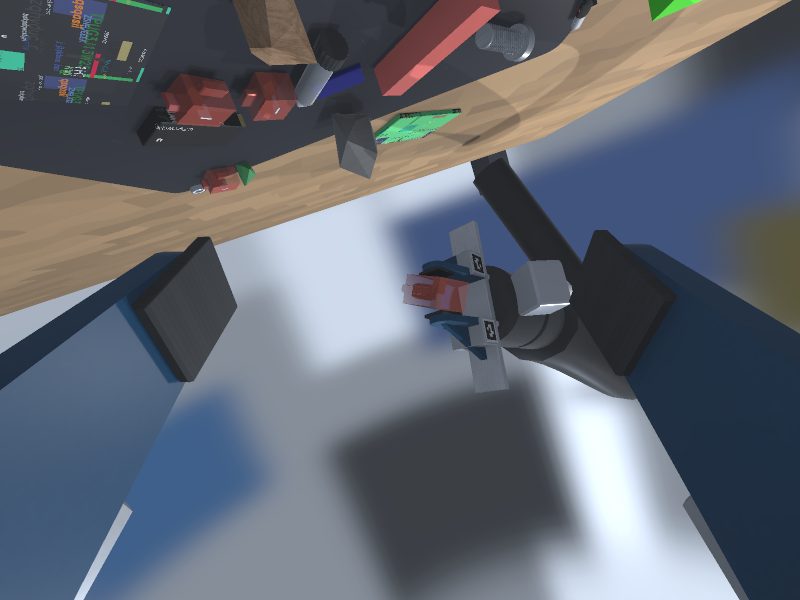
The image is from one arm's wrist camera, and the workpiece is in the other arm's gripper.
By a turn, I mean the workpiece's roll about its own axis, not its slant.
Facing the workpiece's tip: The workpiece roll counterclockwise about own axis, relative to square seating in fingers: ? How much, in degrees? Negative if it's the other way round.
-23

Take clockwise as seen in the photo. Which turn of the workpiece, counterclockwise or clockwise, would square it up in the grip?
counterclockwise
